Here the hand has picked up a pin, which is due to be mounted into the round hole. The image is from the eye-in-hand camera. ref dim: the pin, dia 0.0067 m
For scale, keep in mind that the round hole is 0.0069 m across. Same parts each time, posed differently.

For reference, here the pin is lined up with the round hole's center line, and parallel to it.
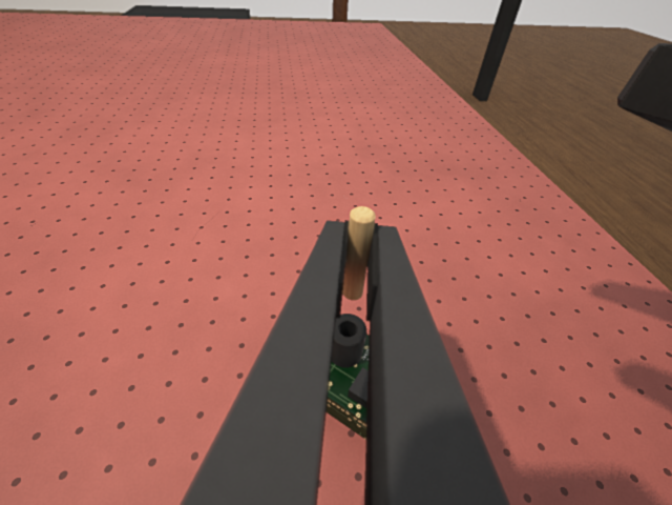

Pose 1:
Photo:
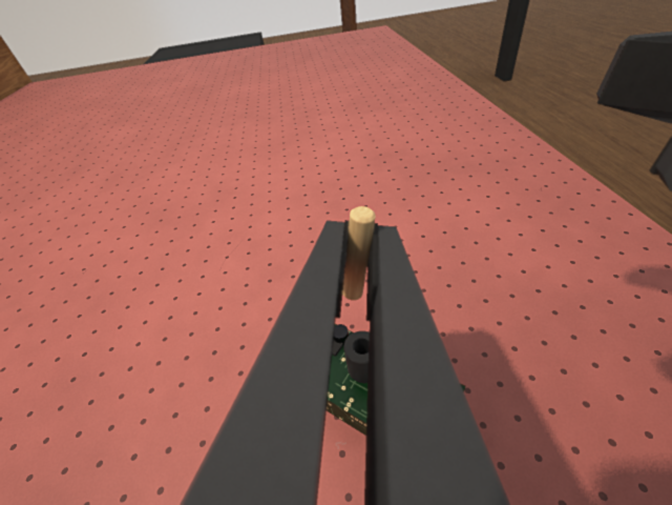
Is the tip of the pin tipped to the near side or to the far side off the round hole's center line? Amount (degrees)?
1° to the far side
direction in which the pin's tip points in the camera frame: [-0.05, 0.72, 0.70]

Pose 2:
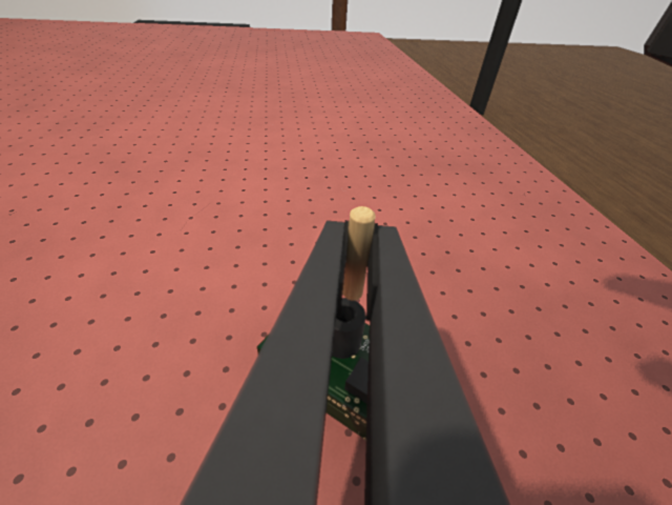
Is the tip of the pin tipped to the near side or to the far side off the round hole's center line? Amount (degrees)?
2° to the far side
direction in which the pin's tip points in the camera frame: [-0.05, 0.72, 0.70]

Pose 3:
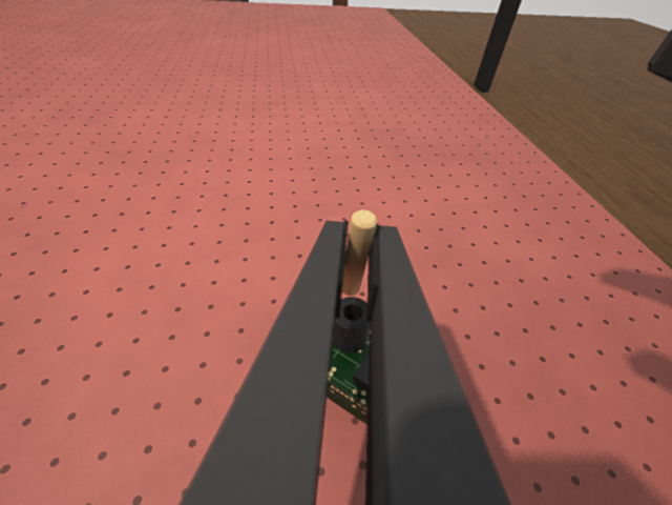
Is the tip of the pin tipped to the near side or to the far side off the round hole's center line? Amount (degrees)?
5° to the far side
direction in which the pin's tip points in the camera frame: [-0.09, 0.63, 0.77]

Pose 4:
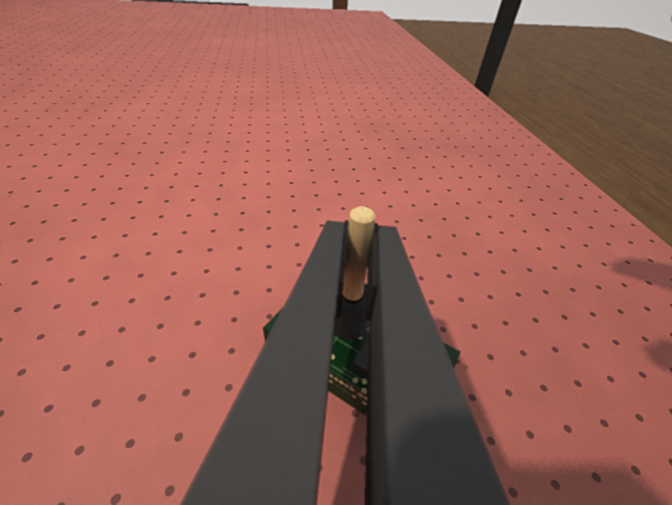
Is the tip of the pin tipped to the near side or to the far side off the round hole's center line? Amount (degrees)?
0°
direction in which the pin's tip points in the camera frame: [-0.05, 0.72, 0.70]
